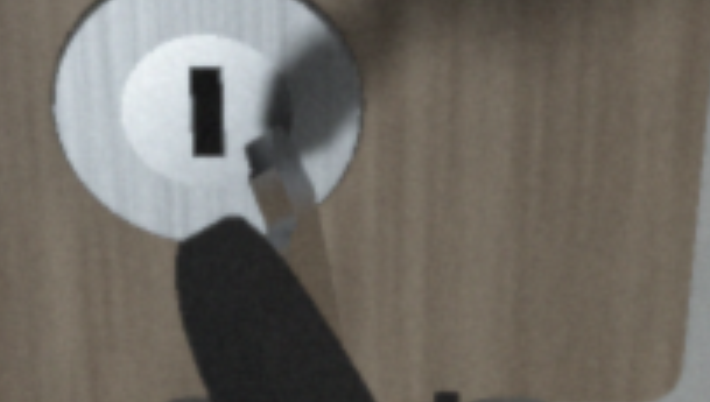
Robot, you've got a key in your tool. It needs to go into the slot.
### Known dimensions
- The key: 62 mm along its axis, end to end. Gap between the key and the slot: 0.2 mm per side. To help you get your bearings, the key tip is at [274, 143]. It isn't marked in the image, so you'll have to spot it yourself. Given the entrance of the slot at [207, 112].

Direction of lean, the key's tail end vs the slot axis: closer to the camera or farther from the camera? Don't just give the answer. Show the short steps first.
If it were straight, the key would be seen about 28° from end-on
It's seen about 22° from end-on
Its tail end leans 28 - 22 = 6° closer to the camera, so its tip points farther from the camera
Answer: Closer
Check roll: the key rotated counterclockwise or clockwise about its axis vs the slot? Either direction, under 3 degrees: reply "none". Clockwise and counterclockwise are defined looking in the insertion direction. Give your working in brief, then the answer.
Across its tip, its midline runs from [262, 151] to [287, 136]
Matched to the slot, that would run from [260, 144] to [289, 143]
So it's rolled about 29° counterclockwise
Answer: Counterclockwise
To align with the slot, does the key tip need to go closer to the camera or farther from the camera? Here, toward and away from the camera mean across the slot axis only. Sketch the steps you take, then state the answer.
Tip at [274, 143], slot at [207, 112]
Gap along the axis ≈ 1.5 mm
Pushed straight in, it lands at [275, 135]
Its miss has a component of 15.6 px farther from the camera
Scale that way ≈ 10.94 px/mm
Offset = 15.6 / 10.94 = 1.4 mm
Answer: Closer
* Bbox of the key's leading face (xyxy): [254, 125, 295, 162]
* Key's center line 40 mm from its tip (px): [310, 376]
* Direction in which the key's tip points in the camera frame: [-0.09, -0.40, 0.91]
